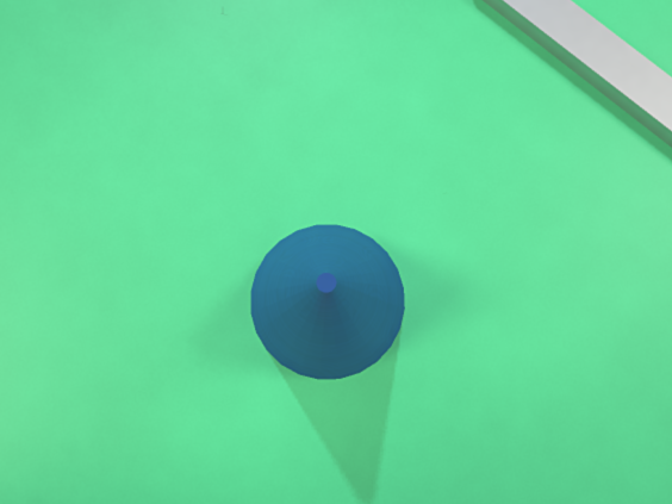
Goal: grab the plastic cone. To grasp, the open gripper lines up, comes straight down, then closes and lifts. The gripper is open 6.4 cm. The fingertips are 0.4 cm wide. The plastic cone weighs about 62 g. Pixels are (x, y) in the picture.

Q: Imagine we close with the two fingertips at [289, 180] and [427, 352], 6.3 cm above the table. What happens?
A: The fingers miss it, and close on air.
